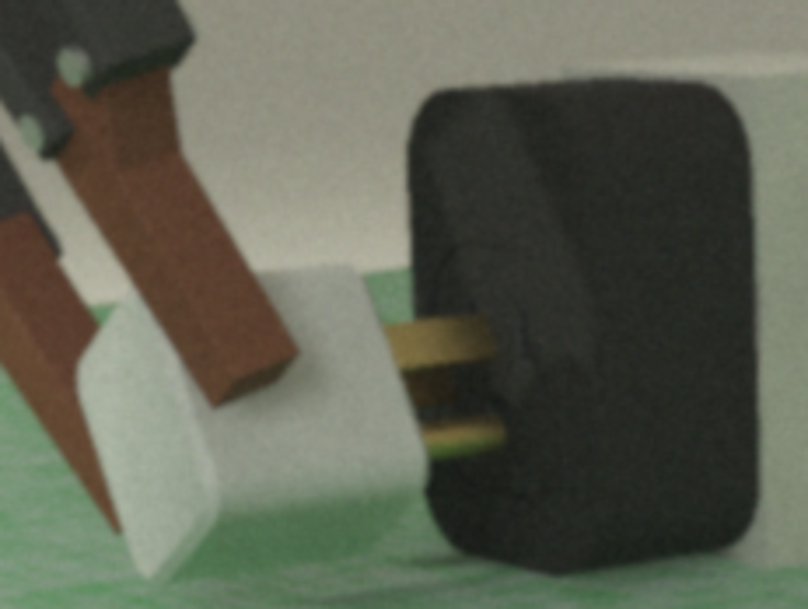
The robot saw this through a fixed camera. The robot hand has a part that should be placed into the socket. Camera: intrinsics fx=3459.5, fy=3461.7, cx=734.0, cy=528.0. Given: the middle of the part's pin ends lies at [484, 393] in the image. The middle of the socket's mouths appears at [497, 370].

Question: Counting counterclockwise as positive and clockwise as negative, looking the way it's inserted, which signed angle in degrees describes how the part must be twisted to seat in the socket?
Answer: -34°
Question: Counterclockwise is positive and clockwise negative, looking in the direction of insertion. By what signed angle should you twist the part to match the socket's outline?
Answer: -34°
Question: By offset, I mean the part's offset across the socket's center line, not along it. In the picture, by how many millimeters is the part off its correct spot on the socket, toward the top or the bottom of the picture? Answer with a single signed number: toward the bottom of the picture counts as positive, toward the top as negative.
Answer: +3 mm
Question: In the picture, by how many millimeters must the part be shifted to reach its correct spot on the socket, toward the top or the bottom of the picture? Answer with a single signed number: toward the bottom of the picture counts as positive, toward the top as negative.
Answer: -3 mm
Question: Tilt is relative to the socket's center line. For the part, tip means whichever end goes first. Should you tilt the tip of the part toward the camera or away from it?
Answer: away
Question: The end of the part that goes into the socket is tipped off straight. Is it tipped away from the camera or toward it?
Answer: toward
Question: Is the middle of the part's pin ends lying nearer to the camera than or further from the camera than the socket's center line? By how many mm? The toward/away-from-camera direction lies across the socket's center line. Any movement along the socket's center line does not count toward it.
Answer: 3 mm nearer
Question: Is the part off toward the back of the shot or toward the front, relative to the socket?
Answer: Toward the front
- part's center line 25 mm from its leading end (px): [319, 414]
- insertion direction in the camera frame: [0.80, -0.13, 0.59]
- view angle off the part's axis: 59 degrees
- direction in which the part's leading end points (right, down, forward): [0.81, -0.13, 0.57]
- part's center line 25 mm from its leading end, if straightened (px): [322, 414]
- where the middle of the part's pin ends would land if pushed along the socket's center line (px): [512, 389]
